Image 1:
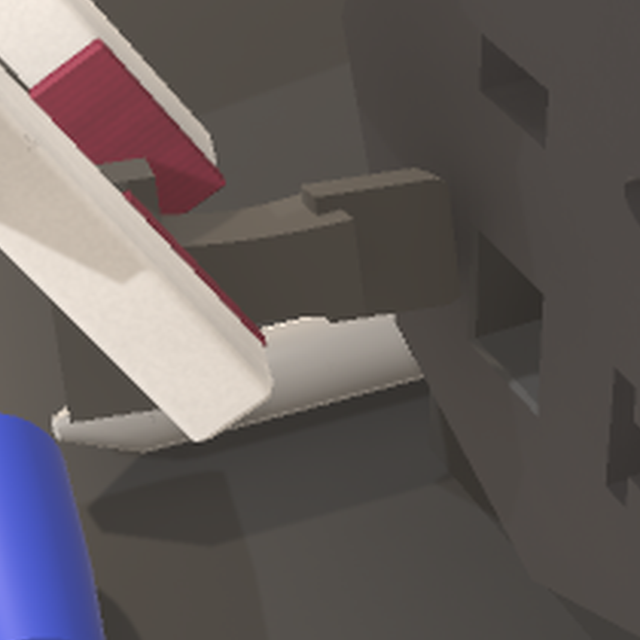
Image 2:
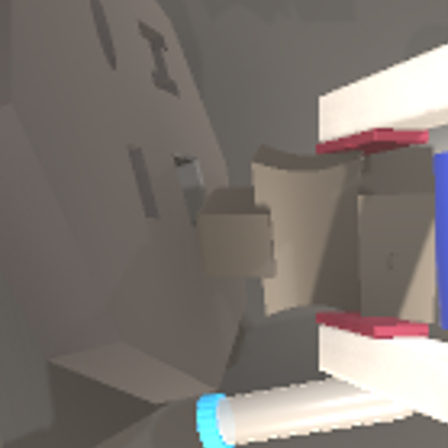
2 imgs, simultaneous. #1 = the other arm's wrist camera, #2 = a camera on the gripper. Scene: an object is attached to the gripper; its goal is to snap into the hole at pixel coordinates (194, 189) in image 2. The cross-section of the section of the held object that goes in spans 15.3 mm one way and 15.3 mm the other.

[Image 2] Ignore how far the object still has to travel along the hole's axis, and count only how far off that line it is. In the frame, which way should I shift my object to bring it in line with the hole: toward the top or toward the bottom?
top
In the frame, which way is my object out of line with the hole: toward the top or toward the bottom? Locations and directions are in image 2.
bottom
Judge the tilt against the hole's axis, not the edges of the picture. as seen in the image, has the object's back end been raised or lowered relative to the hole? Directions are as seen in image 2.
it's been lowered.
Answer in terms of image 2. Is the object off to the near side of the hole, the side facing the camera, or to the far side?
near
